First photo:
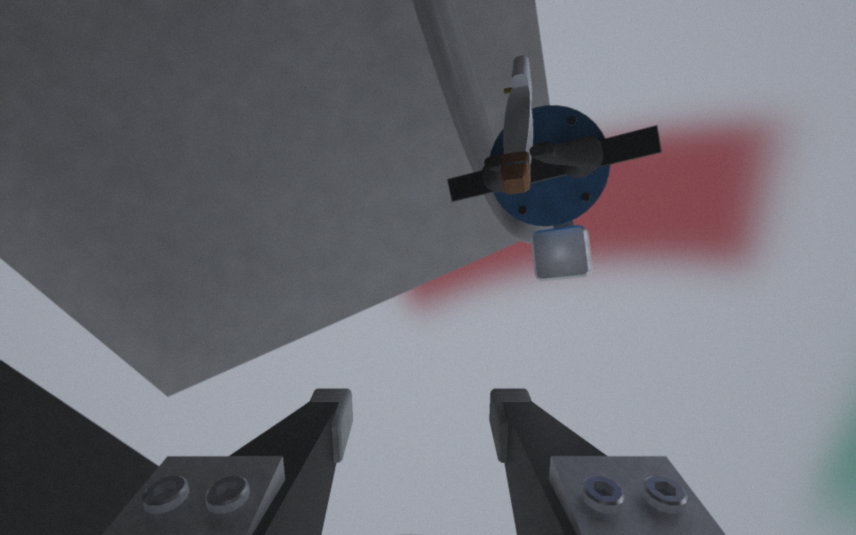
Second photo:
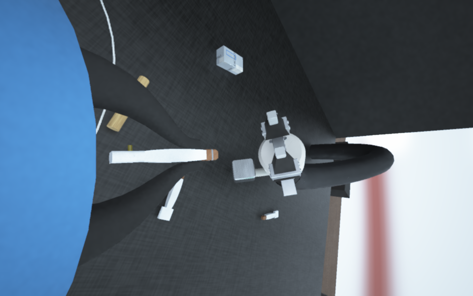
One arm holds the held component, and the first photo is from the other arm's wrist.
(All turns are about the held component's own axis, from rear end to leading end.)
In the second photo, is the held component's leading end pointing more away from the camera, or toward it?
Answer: away
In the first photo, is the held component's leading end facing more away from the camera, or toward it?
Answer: toward
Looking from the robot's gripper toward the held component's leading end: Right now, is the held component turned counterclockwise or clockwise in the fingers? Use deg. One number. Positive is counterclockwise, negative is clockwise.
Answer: 7
